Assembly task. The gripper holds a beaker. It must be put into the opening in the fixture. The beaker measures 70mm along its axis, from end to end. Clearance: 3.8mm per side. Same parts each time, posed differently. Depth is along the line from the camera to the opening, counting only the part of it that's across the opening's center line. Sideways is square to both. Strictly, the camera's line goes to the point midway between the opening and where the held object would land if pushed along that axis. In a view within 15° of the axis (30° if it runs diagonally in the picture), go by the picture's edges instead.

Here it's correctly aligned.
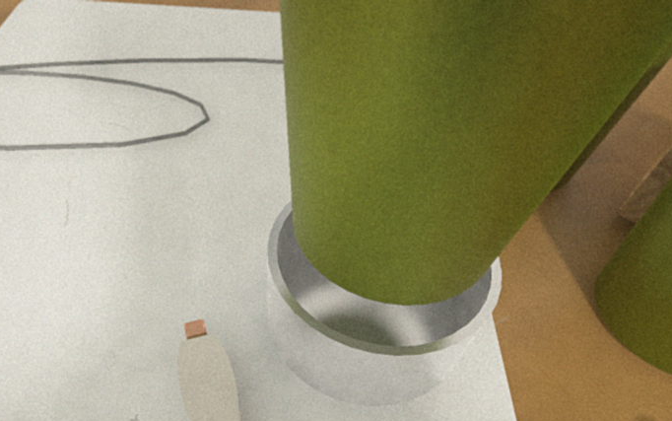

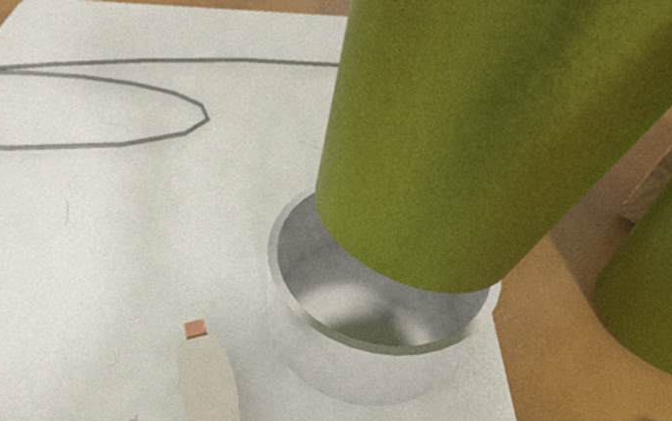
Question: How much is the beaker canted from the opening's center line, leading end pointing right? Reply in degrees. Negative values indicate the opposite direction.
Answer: -7

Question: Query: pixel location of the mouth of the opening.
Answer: [383, 252]

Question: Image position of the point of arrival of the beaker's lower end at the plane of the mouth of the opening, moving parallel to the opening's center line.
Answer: [400, 256]

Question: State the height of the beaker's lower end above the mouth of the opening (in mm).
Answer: 15.9 mm

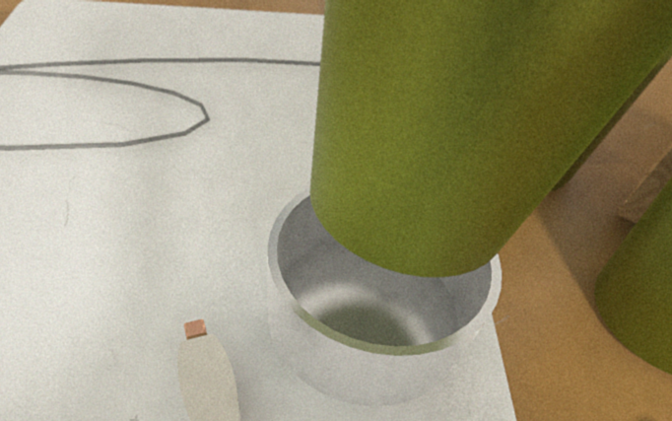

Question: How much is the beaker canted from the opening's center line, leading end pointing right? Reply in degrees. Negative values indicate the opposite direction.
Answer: -3

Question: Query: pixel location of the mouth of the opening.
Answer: [383, 252]

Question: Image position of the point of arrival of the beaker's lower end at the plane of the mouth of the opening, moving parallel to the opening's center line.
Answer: [395, 237]

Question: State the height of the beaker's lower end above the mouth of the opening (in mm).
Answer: 13.6 mm

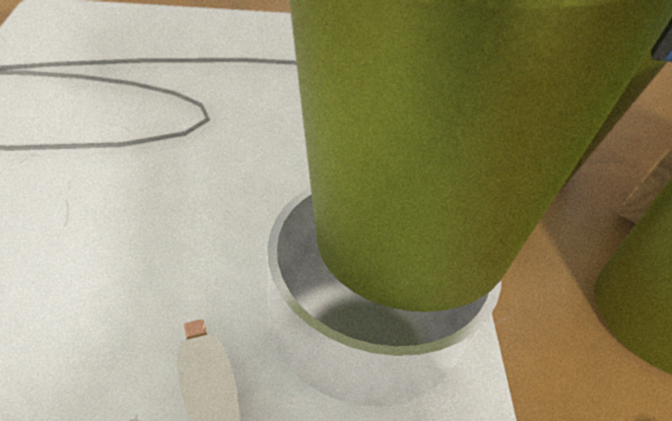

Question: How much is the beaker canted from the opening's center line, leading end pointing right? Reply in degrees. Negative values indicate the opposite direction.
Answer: 5

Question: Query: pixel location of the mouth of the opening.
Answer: [383, 252]

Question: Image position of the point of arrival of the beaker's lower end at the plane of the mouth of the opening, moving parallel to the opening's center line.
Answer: [406, 247]

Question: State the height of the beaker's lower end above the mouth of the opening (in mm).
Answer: 4.8 mm

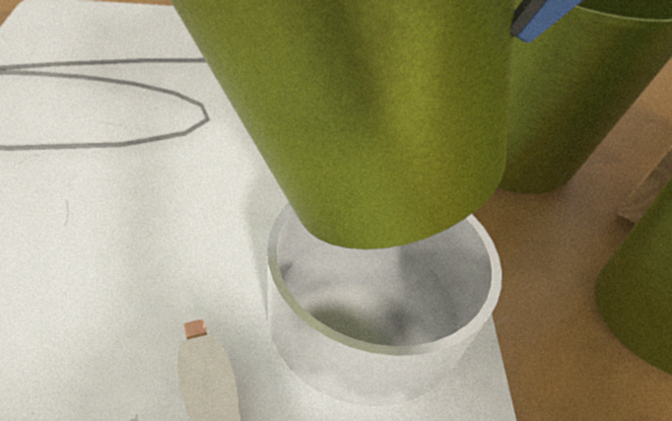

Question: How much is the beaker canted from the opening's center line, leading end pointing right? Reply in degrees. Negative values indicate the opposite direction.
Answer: 24

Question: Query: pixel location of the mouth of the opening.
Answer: [383, 252]

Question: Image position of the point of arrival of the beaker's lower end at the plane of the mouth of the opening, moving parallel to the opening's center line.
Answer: [377, 232]

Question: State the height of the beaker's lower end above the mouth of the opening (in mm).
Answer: 20.6 mm

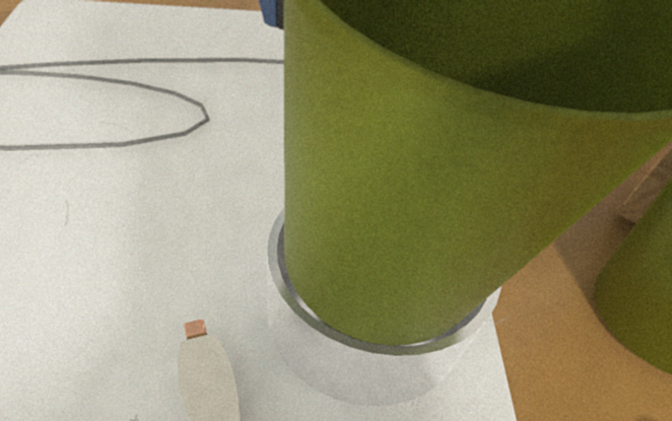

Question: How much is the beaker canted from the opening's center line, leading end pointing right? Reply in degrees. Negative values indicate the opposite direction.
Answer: -5

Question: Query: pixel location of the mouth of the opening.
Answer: [383, 252]

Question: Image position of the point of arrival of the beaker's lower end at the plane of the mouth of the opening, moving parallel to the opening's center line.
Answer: [378, 265]

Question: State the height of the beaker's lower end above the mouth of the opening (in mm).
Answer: 4.0 mm

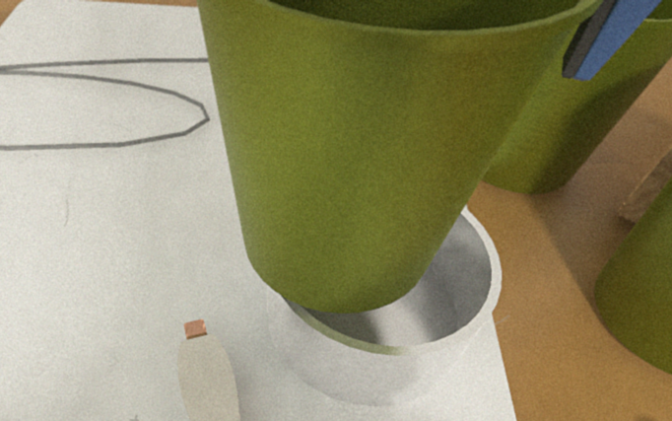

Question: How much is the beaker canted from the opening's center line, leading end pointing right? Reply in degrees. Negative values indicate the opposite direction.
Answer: 0

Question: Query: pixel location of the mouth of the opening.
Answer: [383, 252]

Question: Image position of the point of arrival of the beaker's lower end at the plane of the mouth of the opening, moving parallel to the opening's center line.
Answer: [335, 240]

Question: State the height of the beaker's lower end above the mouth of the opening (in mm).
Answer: 2.1 mm

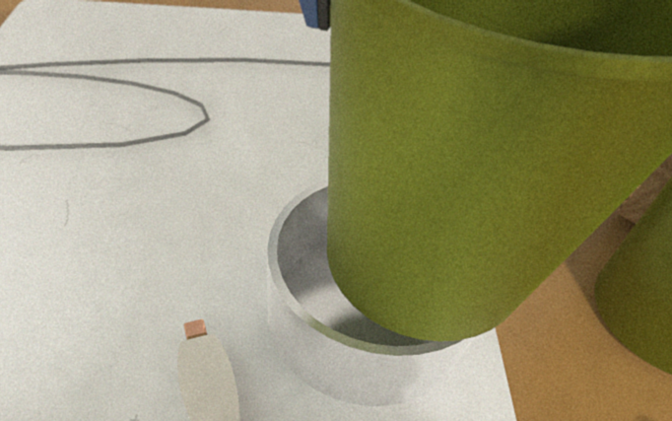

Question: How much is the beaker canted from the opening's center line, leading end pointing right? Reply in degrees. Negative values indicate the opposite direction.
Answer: 0

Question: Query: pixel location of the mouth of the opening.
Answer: [383, 252]

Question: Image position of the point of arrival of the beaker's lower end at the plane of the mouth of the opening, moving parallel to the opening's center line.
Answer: [419, 266]

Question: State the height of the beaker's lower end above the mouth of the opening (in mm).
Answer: 4.0 mm
